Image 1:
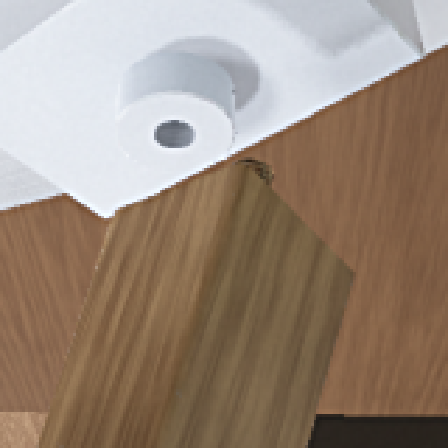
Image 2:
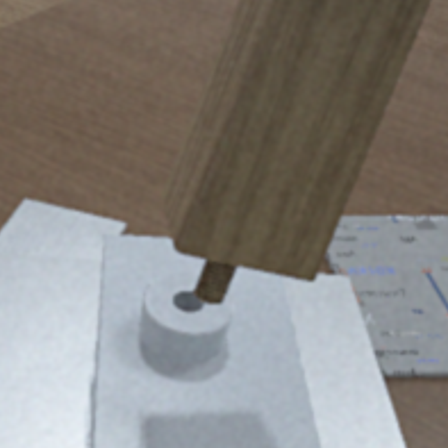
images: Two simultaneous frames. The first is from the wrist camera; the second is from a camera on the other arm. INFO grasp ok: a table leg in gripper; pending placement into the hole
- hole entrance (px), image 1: [174, 135]
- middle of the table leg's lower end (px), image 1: [253, 170]
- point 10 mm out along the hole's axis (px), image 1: [173, 183]
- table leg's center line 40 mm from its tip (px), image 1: [176, 422]
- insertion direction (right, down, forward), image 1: [0.08, -0.76, 0.65]
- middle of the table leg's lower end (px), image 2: [208, 296]
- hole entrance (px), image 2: [188, 301]
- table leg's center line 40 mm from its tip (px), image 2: [294, 84]
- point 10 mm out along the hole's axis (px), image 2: [195, 266]
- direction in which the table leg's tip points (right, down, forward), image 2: [-0.22, 0.82, 0.53]
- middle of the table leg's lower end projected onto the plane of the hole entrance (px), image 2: [195, 354]
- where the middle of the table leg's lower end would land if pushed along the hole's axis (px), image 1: [248, 90]
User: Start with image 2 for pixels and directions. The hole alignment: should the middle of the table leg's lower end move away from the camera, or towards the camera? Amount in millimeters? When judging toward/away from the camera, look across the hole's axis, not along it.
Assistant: away, 14.9 mm
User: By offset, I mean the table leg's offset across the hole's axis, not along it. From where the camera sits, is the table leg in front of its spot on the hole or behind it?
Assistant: in front
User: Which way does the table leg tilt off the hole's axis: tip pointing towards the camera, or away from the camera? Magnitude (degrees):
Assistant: towards, 12 deg
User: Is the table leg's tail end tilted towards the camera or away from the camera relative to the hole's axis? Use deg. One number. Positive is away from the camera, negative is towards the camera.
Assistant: 12
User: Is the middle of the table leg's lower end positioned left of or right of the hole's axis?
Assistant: right
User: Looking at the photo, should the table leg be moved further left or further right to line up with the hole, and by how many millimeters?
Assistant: Further left, 3.6 mm
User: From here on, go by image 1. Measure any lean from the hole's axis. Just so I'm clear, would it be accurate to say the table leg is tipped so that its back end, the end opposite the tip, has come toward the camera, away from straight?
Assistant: Yes
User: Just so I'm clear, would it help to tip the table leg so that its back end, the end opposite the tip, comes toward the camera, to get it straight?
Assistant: No
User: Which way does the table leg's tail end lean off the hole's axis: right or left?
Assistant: left
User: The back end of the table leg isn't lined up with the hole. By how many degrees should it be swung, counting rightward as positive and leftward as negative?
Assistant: +15°
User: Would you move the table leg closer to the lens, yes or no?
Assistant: No
